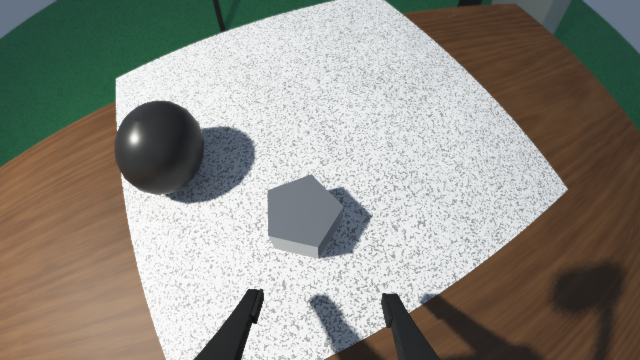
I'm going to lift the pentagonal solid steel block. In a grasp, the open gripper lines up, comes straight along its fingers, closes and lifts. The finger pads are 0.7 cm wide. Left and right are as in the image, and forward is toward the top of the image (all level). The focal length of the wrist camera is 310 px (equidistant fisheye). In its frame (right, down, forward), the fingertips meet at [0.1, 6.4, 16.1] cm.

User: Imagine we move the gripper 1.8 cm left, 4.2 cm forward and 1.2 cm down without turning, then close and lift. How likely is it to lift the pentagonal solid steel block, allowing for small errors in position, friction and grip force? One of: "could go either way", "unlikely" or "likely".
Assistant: unlikely

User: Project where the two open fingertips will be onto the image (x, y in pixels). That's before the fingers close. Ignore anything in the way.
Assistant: [244, 230] and [345, 234]

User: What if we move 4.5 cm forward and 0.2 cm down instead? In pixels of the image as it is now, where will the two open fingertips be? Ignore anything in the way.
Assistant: [268, 220] and [376, 223]

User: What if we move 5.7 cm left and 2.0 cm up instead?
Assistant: [156, 279] and [273, 293]

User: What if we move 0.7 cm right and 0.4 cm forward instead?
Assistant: [277, 286] and [393, 289]

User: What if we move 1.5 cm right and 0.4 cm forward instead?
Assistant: [291, 287] and [406, 289]
